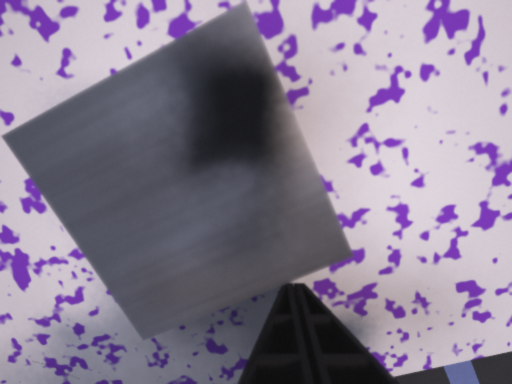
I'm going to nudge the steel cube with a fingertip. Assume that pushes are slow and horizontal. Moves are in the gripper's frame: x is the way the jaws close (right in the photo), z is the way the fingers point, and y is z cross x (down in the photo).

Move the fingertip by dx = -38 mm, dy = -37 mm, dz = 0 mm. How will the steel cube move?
It slides, and turns clockwise by about 30° (seen from above).

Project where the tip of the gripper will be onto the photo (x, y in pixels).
[169, 203]

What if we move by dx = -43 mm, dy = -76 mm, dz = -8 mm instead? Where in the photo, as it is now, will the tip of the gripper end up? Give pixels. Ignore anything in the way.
[121, 56]

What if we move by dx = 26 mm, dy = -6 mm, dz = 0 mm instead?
[371, 290]
